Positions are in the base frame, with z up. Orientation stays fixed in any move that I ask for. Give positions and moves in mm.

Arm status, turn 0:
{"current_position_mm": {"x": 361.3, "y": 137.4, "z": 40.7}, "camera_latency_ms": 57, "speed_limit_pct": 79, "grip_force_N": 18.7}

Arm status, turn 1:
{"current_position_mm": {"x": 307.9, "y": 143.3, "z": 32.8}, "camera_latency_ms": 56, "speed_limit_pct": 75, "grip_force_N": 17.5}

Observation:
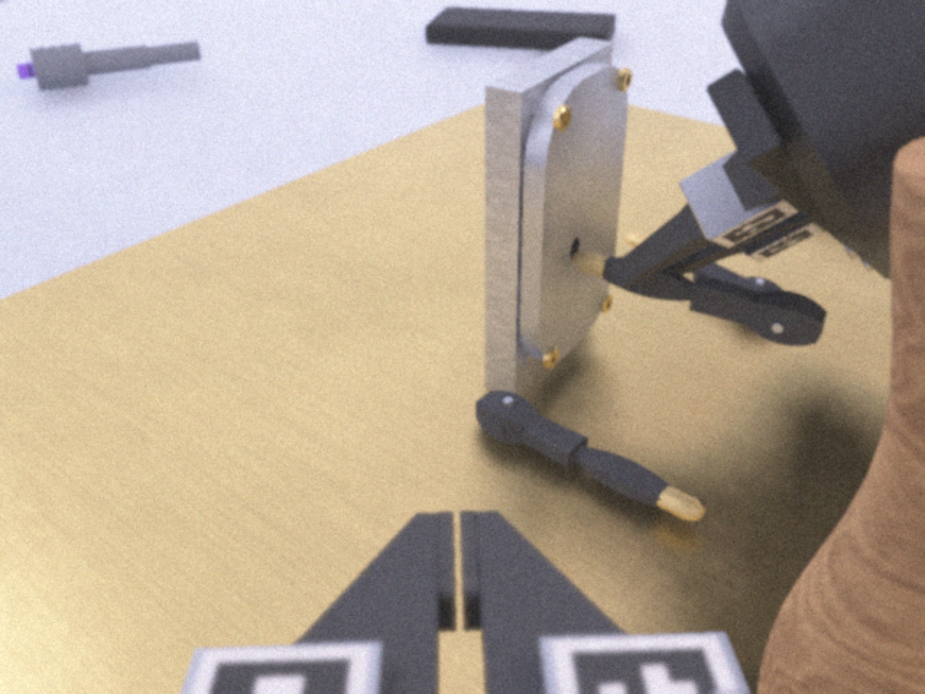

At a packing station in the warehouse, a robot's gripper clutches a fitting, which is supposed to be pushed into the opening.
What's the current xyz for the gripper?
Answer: {"x": 307.9, "y": 143.3, "z": 32.8}

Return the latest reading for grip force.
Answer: 17.5 N
